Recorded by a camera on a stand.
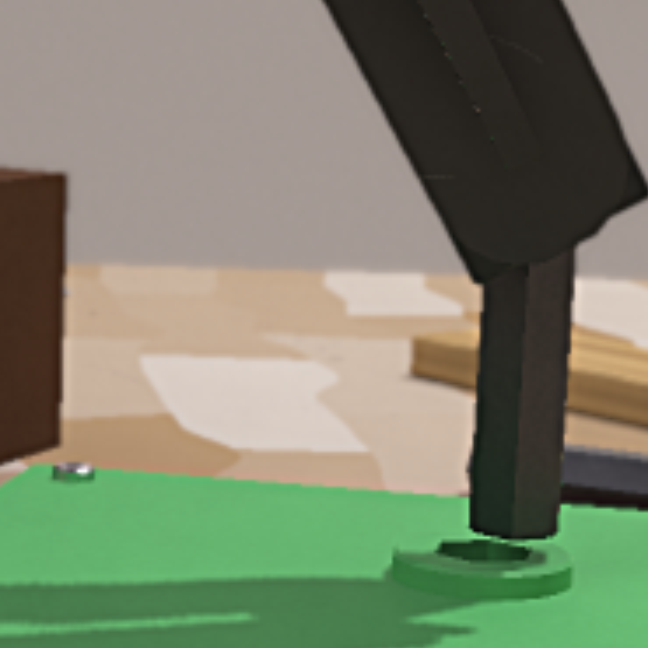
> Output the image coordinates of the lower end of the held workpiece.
(513, 528)

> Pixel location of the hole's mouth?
(483, 551)

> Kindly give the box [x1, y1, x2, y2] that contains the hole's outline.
[434, 539, 531, 562]

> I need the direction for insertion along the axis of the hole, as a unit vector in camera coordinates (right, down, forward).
[-0.06, 0.98, 0.17]

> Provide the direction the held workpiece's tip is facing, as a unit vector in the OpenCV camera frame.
[-0.06, 0.97, 0.25]

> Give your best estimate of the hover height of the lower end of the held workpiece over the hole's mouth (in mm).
2.2 mm

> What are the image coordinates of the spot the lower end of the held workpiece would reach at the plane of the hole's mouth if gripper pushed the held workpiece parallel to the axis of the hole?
(512, 553)

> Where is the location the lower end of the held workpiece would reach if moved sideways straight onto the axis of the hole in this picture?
(484, 526)

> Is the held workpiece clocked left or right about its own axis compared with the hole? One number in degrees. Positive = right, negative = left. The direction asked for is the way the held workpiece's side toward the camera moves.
+4

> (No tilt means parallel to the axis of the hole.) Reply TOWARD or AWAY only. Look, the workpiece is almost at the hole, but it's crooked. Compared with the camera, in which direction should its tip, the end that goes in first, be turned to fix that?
TOWARD

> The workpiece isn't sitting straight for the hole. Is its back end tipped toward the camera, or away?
Toward
